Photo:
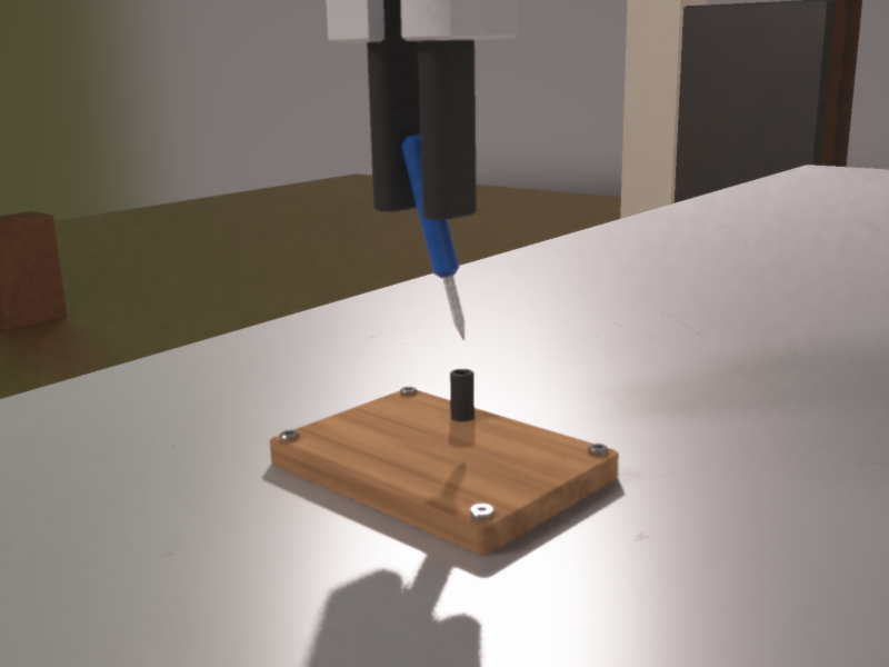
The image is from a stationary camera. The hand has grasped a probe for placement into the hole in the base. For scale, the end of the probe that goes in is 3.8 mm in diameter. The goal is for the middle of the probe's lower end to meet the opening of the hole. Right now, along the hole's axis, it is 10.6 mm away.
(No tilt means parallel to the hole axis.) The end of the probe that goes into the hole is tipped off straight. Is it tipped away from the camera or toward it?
toward

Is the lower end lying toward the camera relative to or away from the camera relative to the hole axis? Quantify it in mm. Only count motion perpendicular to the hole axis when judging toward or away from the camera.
away, 0.7 mm

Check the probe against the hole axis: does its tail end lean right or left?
left

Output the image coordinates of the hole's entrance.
(461, 371)

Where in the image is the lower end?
(463, 340)

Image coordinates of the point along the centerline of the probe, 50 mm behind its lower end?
(426, 191)

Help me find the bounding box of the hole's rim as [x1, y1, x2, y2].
[455, 369, 468, 374]

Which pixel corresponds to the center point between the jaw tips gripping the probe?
(424, 211)

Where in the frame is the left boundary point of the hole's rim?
(455, 371)

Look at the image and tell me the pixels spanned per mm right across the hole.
3.0

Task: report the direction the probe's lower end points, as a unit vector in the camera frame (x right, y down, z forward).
[0.24, 0.97, 0.07]

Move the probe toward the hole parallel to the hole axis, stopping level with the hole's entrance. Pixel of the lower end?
(464, 371)
